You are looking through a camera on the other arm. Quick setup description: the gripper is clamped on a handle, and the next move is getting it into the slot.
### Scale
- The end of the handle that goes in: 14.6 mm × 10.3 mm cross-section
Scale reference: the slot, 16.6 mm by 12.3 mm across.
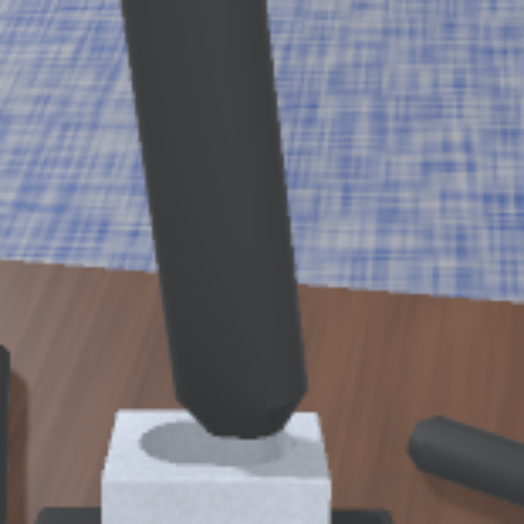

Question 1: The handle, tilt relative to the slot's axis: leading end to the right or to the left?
Right
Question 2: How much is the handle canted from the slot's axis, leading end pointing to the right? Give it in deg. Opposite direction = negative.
+8
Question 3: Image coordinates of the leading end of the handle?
x=245, y=426
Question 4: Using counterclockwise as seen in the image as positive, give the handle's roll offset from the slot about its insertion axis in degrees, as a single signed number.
-29
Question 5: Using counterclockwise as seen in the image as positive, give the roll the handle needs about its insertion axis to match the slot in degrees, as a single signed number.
29
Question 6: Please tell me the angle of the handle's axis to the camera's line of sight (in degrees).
68 deg
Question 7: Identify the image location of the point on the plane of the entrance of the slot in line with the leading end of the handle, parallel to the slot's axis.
x=245, y=442
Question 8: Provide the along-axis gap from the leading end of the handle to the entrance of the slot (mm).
1.8 mm
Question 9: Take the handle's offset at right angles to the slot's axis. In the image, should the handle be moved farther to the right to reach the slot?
No
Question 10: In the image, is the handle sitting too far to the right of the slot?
Yes
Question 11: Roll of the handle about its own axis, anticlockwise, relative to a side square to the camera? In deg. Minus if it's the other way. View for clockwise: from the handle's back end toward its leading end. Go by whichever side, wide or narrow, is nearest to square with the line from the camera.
-31
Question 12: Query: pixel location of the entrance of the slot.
x=217, y=441
